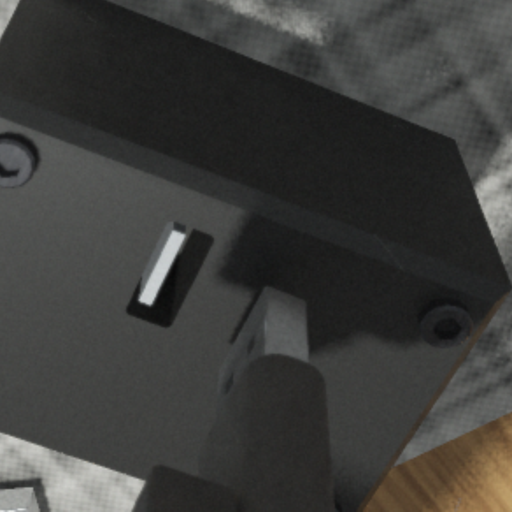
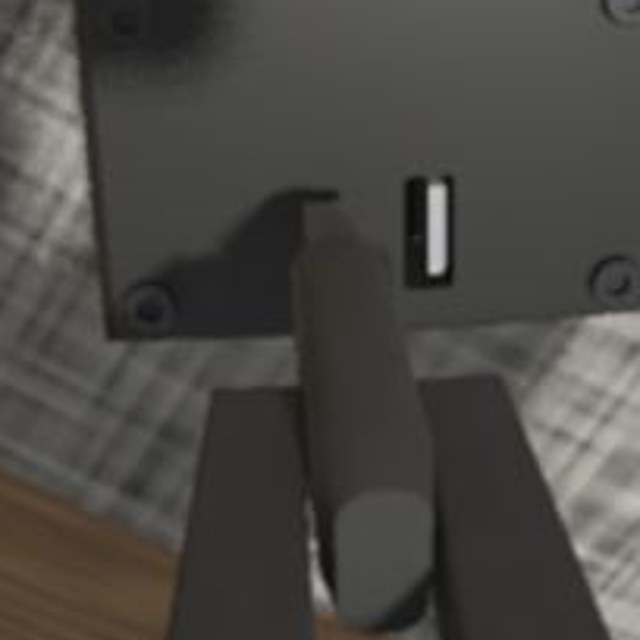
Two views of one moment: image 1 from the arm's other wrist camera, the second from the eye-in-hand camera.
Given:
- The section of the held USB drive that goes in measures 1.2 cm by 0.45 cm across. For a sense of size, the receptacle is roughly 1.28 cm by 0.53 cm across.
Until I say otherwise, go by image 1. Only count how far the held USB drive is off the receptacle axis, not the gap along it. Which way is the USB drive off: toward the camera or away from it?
Away from the camera, 3.9 mm.
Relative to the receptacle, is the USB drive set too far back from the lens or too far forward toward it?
Too far back from the lens, 3.9 mm.
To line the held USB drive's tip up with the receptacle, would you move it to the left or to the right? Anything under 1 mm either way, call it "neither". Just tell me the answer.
Left
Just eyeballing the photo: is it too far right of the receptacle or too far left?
It's too far right.
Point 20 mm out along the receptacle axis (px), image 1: x=156, y=411
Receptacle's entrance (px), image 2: x=429, y=233
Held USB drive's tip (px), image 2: x=327, y=257
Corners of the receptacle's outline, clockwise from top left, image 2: x=402, y=177, x=455, y=174, x=454, y=288, x=403, y=291
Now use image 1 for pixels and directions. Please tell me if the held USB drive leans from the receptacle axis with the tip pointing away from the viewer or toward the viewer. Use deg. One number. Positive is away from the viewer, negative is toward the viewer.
1
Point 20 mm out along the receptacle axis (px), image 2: x=458, y=329
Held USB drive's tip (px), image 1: x=261, y=336
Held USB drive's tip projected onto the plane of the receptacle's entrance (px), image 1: x=260, y=309
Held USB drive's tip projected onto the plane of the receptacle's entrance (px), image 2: x=325, y=238
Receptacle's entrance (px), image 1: x=169, y=275
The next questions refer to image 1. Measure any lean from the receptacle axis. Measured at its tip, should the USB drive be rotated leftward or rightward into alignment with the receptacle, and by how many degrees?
Leftward, 2°
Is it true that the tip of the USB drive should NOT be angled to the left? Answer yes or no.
no
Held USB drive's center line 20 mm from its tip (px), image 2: x=346, y=361
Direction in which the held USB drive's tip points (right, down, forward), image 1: [0.06, -0.42, 0.91]
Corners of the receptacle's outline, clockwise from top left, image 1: x=168, y=219, x=216, y=237, x=169, y=329, x=123, y=313
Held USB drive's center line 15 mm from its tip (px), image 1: x=260, y=442
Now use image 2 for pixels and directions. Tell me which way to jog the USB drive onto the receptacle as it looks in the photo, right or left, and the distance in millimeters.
Right, 10.3 millimeters
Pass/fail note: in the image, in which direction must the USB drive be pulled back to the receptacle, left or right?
Right
